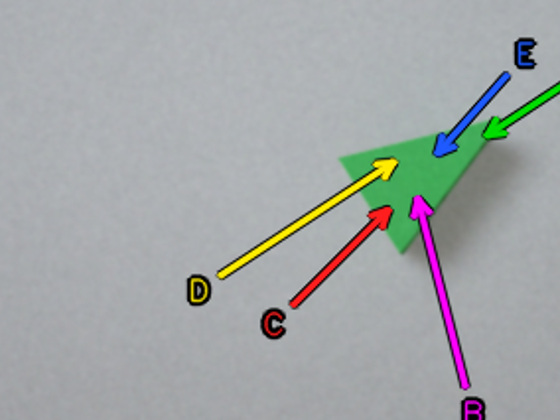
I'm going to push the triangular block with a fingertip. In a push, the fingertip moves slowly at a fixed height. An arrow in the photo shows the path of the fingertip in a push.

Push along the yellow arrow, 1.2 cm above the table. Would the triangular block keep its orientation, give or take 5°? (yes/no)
no

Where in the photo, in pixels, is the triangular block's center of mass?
(414, 182)

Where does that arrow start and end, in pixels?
From (220, 275) to (393, 162)
